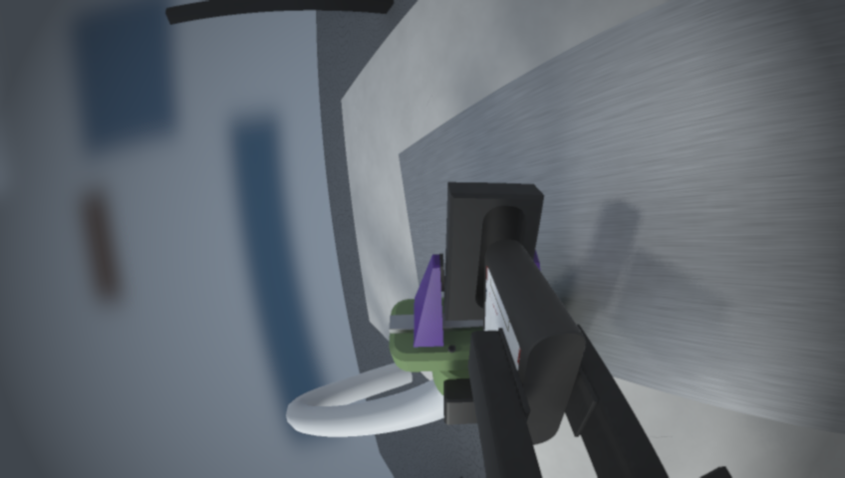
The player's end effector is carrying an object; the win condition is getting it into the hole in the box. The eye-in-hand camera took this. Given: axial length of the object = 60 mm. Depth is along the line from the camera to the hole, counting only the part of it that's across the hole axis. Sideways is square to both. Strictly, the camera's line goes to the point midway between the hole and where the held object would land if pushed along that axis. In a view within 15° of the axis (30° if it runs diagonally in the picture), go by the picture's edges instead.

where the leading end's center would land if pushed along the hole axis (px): (498, 282)
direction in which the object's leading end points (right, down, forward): [-0.02, -0.40, 0.92]

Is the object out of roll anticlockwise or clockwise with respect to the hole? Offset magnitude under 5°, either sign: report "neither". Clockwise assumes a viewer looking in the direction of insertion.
neither

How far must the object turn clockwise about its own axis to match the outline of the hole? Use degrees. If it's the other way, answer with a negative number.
4

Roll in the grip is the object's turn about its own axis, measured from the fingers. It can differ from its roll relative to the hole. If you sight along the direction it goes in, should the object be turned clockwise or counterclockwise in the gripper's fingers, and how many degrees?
Clockwise, 4 degrees

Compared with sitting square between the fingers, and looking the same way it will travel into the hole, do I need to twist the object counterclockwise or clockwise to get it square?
clockwise
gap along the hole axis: 9 mm

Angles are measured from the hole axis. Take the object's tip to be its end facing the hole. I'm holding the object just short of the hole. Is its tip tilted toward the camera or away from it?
Away from the camera.

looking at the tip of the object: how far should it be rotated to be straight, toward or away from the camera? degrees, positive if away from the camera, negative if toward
-6°
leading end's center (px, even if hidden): (502, 294)

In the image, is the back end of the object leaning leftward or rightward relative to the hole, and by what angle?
Rightward, 3°

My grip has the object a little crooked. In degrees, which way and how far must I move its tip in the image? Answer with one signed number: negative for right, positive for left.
-3°
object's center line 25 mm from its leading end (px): (517, 329)

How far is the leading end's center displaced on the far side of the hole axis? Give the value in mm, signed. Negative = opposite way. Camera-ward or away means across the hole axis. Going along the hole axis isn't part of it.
10
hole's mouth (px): (499, 262)

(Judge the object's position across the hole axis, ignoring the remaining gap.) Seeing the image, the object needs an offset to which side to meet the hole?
The right

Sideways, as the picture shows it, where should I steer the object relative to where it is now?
Further right
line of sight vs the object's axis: 35°
